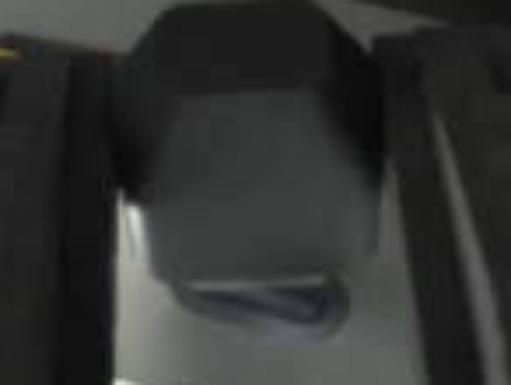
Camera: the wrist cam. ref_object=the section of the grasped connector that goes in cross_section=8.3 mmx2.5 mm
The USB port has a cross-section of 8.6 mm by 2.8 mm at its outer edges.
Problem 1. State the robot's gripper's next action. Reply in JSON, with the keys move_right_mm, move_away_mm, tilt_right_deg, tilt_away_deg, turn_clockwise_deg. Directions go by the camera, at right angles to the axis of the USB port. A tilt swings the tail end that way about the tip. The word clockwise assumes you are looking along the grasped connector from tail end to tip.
{"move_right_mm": 0.0, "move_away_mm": -0.1, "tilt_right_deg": -1, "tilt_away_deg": -1, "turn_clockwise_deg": 21}
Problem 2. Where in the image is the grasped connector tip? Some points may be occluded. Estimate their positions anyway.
[256, 269]
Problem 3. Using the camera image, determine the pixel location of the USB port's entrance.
[257, 289]
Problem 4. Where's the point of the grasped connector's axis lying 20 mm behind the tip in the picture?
[244, 91]
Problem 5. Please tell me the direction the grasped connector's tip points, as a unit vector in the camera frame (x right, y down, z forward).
[0.10, 0.55, 0.83]
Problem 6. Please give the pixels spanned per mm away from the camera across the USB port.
16.2
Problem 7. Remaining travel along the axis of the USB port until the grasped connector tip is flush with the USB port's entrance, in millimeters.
2.5 mm
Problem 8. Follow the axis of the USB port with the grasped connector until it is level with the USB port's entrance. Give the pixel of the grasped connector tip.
[258, 288]
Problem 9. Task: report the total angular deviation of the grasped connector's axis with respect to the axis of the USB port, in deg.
1 degree
